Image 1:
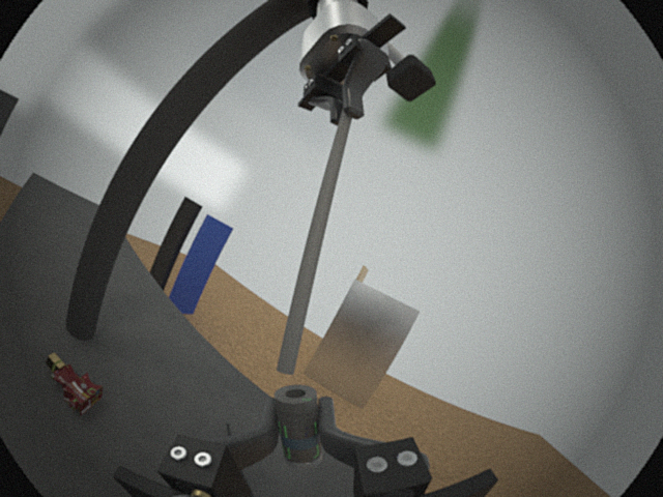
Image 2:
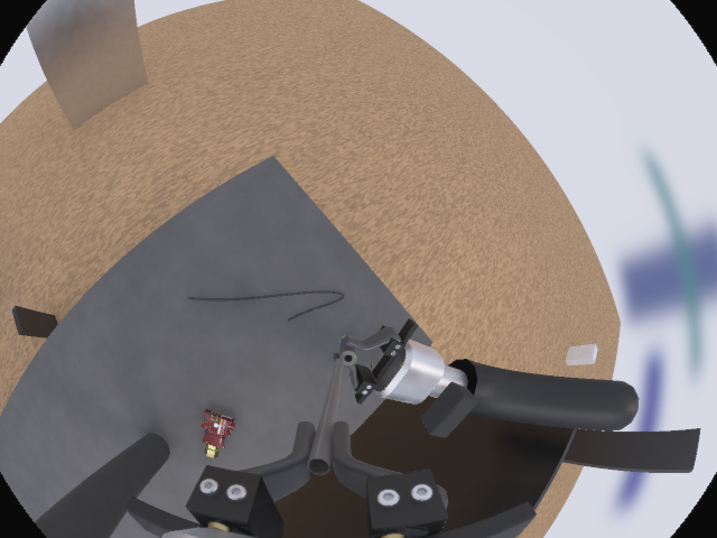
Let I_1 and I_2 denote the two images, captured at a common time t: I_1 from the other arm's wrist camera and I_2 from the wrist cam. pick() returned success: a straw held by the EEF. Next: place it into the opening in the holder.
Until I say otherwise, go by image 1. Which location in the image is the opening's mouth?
(295, 393)
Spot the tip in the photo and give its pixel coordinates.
(285, 372)
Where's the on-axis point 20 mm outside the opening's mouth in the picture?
(291, 345)
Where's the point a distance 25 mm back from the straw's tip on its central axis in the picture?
(297, 313)
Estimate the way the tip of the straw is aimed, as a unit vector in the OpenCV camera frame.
[-0.20, 0.93, -0.32]
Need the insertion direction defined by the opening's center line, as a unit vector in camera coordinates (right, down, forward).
[0.05, 0.99, -0.12]
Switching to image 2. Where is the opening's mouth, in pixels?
(348, 358)
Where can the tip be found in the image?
(339, 362)
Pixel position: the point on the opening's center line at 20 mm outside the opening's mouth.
(349, 369)
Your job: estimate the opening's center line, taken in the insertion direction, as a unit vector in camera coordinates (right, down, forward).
[-0.07, -0.17, 0.98]
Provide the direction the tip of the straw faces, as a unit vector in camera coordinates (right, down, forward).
[-0.03, 0.14, 0.99]
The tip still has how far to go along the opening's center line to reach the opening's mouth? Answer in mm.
6.5 mm
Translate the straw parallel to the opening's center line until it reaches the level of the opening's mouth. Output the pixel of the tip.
(339, 358)
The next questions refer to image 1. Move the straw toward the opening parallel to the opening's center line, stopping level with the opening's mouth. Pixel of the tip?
(286, 385)
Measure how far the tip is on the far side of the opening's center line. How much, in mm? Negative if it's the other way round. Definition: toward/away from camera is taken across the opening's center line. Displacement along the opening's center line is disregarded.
7.5
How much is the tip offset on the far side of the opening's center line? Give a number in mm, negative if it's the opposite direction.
7.5
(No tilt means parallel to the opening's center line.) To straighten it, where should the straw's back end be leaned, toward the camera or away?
It should be leaned toward the camera.
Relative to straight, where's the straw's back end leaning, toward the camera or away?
It's leaning away from the camera.
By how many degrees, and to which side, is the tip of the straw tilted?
16° to the left
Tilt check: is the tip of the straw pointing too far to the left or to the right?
left
